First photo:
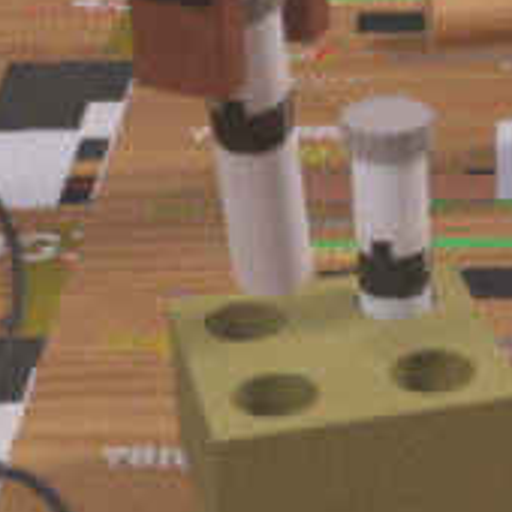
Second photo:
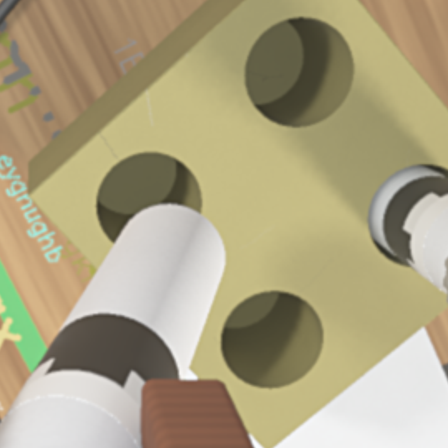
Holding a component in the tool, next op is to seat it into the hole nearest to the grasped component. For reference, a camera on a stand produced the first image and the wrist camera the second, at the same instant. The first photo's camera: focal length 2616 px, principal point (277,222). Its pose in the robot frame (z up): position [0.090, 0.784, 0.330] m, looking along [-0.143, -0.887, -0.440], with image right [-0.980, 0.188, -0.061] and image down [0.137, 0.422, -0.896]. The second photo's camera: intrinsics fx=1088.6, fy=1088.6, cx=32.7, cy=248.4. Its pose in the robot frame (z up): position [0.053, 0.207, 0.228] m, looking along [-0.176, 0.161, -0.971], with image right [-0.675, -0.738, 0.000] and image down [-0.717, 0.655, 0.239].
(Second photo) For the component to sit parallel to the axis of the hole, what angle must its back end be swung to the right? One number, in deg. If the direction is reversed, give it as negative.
17
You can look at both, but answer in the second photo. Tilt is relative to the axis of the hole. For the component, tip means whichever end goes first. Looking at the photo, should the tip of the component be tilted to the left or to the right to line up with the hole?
To the left.
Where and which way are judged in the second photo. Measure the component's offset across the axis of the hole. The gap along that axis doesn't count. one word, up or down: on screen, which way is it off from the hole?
down
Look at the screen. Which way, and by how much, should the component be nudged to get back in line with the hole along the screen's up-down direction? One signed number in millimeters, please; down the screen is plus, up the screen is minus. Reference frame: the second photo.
-1.8 mm
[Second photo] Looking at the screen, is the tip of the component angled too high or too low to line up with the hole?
Too high
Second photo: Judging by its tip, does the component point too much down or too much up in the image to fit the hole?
up
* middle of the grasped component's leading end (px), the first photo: (273,271)
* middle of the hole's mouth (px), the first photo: (274,394)
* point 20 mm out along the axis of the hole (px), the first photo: (269,324)
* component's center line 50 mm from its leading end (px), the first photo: (252,120)
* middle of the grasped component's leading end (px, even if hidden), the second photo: (172,253)
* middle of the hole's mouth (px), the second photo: (149,204)
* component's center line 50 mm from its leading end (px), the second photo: (108,382)
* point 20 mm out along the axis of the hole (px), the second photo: (159,225)
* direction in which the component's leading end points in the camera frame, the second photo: [0.29, -0.35, 0.89]
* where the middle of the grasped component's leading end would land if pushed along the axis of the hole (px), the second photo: (151,212)
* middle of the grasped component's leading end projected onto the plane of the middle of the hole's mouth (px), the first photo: (281,395)
